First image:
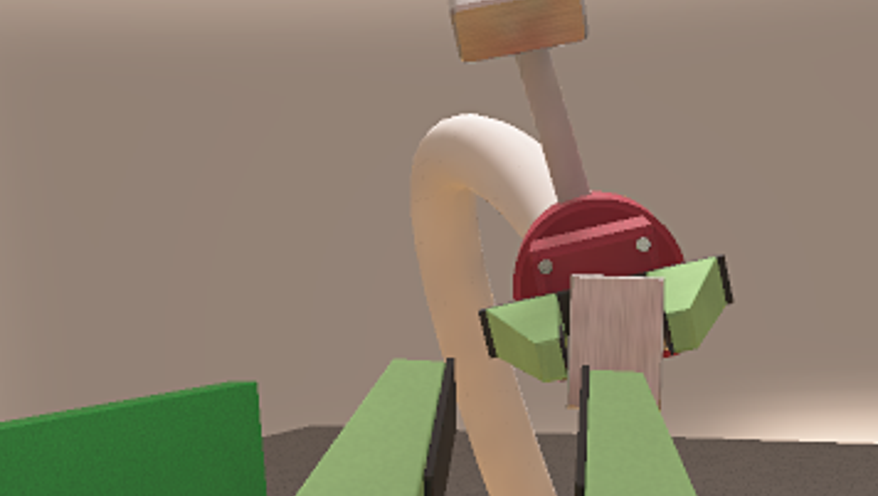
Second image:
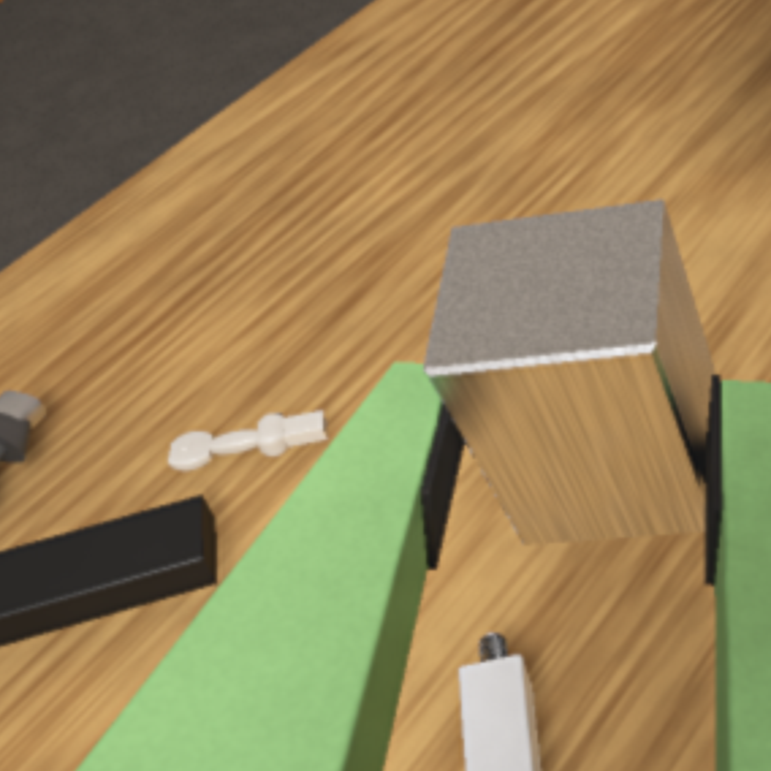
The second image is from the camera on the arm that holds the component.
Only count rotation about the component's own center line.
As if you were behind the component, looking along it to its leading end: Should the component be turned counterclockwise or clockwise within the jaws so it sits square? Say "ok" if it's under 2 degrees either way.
Clockwise
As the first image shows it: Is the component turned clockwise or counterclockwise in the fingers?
Clockwise
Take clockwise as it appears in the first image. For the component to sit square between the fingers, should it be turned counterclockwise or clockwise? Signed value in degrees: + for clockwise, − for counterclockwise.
-14.7
